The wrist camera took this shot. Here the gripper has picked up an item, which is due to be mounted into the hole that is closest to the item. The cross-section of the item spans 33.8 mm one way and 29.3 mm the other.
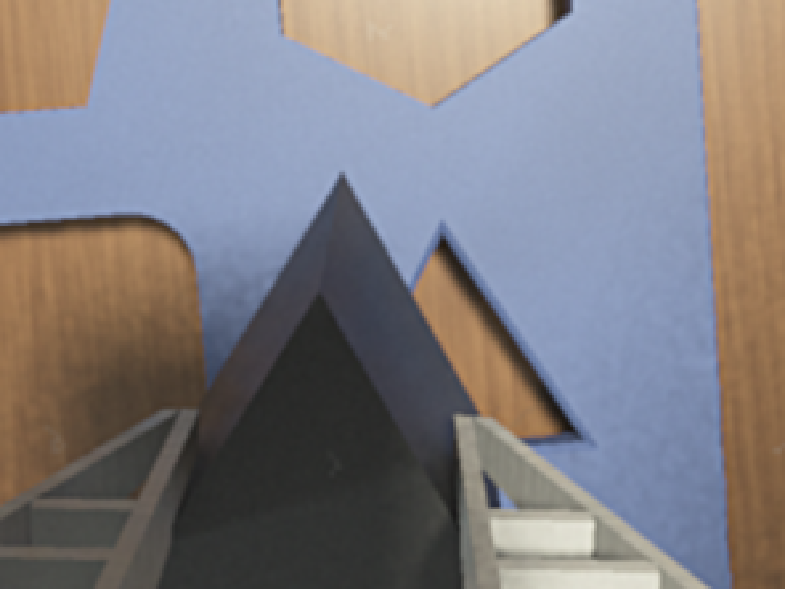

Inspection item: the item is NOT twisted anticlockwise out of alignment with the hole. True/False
True
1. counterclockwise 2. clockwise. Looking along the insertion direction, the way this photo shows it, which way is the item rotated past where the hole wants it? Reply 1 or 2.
2
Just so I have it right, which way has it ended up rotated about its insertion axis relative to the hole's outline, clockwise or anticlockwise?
Clockwise
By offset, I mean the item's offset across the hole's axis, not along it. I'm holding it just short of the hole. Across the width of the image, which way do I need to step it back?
To the right.
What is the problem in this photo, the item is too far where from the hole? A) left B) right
A
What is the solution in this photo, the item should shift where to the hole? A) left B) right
B
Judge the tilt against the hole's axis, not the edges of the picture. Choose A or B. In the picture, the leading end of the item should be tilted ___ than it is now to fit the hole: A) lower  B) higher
A
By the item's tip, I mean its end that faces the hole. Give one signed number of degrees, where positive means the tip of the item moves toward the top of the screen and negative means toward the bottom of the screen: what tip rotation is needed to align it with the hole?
-8
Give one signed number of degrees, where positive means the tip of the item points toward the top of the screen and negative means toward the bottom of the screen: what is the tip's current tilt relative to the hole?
8
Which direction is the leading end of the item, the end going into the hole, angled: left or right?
right
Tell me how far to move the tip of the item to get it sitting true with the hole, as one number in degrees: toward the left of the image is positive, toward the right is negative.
2°
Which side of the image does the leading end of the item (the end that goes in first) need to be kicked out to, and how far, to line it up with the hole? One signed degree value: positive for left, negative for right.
2°
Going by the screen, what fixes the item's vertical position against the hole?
Bring it lower
